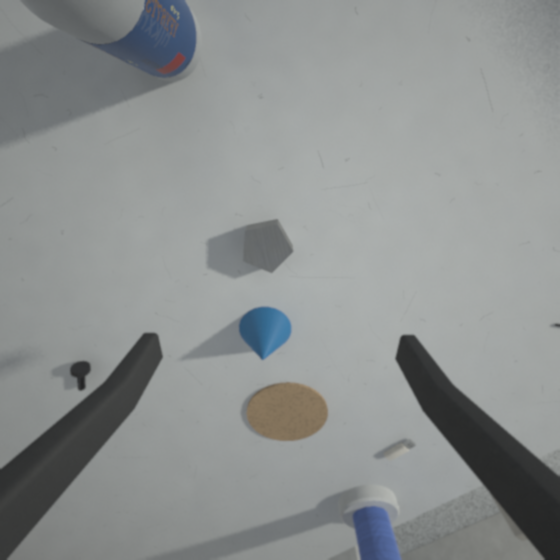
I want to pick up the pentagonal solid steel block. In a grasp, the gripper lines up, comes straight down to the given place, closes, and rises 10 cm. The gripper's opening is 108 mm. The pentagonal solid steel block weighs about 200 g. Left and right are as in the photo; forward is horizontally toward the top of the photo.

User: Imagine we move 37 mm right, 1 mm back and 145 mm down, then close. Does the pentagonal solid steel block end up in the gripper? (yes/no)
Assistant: no

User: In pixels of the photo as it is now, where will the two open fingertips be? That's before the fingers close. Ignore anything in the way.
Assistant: (260, 243) and (379, 244)
